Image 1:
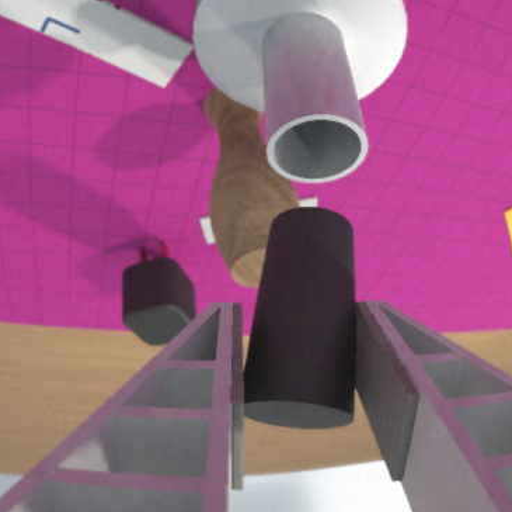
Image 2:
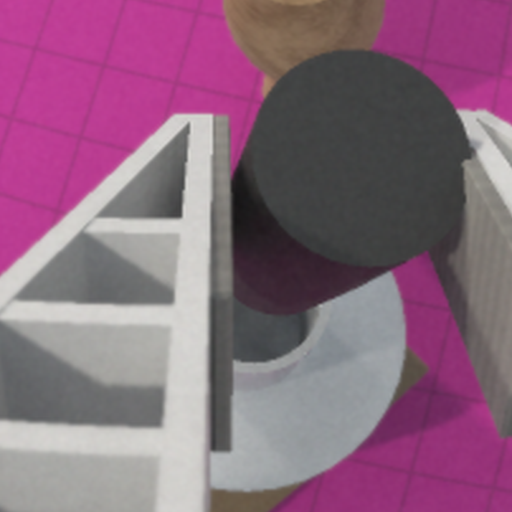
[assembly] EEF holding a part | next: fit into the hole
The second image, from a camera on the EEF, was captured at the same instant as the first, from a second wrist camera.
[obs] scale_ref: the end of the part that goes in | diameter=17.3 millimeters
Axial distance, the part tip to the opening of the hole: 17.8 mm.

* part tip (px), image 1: x=311, y=231
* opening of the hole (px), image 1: x=317, y=151
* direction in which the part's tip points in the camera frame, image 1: [0.14, -0.82, 0.55]
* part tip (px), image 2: x=279, y=248
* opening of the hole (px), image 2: x=253, y=295
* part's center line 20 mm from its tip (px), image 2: x=321, y=202
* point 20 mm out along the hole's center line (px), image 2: x=259, y=265
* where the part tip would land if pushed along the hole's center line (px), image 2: x=271, y=277
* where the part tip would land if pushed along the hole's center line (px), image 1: x=304, y=158

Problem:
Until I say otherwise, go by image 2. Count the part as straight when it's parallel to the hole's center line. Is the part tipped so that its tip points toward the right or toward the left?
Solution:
Its tip points toward the left.

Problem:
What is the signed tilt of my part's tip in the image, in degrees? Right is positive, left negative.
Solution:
-8°

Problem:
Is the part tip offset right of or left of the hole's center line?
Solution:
right

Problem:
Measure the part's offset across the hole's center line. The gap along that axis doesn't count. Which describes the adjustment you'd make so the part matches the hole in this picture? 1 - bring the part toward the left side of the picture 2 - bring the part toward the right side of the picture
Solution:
1

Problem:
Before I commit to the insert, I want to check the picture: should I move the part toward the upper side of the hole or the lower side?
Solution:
Move it toward the lower side in the picture.

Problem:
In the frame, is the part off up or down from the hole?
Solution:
up
